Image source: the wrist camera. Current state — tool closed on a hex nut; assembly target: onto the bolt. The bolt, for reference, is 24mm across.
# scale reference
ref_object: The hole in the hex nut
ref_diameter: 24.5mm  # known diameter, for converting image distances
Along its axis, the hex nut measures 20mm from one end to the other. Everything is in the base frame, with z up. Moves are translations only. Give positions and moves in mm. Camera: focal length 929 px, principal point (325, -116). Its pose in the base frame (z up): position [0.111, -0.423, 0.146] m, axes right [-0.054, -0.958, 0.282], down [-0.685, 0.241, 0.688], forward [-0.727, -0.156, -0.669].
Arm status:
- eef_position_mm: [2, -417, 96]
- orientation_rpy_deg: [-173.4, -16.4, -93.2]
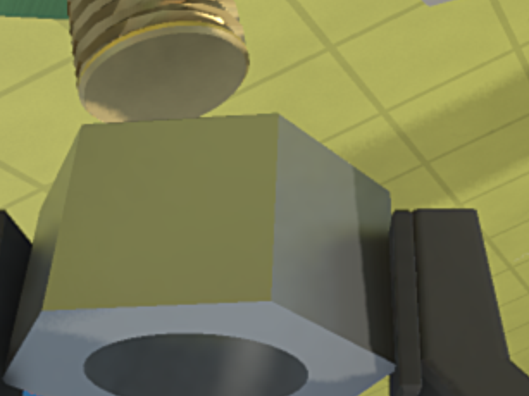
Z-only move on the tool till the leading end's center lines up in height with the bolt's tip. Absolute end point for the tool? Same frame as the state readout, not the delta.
[2, -417, 80]
